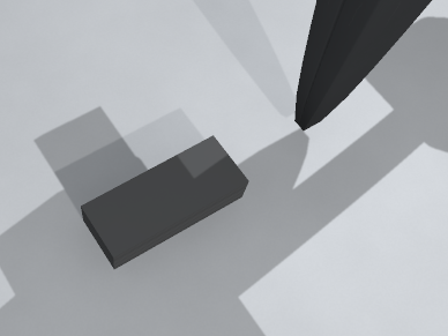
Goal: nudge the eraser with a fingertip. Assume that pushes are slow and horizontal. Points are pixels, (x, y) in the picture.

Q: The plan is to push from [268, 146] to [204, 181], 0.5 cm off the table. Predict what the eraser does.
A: It slides along with almost no turn.
